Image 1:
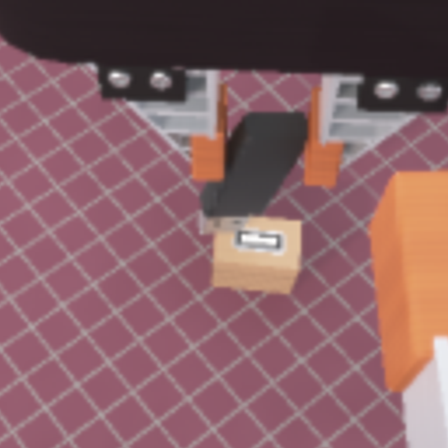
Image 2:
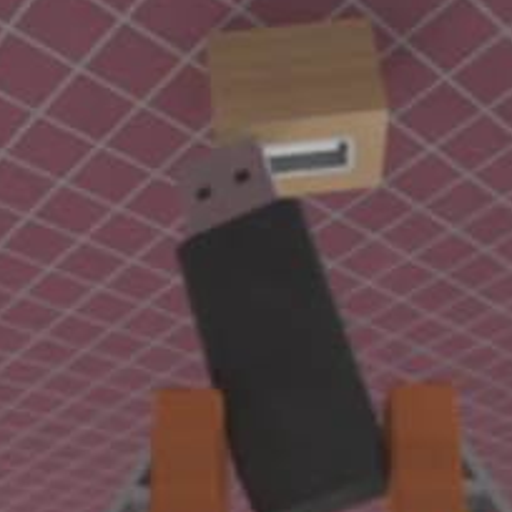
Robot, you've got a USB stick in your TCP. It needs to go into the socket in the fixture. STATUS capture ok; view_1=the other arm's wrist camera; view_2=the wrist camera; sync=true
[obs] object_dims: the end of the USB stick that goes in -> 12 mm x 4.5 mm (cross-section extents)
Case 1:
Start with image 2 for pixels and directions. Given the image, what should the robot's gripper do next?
Tilt the USB stick's tail end 9 degrees to the left, pivoting on its tip. Roll it 15 degrees clockwise, as seen from its tail end. Shift the USB stick 11 mm to the right and 3 mm further from the camera. Then push it straight in.
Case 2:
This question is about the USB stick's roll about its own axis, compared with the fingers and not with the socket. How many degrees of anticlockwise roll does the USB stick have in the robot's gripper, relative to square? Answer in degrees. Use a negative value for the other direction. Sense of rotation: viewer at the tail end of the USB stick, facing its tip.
15
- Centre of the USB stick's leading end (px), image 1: (219, 225)
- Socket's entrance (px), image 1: (259, 240)
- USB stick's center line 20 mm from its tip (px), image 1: (240, 189)
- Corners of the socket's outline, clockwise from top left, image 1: (236, 230), (282, 235), (282, 251), (235, 246)
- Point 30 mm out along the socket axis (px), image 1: (277, 184)
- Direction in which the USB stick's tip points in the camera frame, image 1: [-0.20, 0.41, 0.89]
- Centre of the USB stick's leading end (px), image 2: (218, 161)
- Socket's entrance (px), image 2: (302, 158)
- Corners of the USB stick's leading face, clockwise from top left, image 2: (170, 169), (255, 131), (266, 153), (183, 189)
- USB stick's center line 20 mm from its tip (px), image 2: (257, 286)
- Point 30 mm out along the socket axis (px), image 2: (331, 354)
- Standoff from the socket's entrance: 1 mm
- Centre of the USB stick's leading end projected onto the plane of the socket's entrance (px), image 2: (217, 153)
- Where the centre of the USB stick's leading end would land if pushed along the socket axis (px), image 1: (218, 227)
